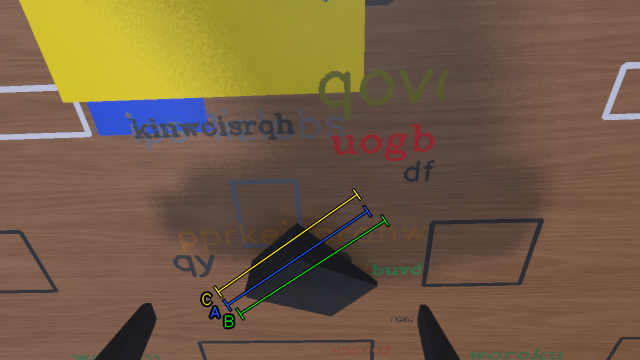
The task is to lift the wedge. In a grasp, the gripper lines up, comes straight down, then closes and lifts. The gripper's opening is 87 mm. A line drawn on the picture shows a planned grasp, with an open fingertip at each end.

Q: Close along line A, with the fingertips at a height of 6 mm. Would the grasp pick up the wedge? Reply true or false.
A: true
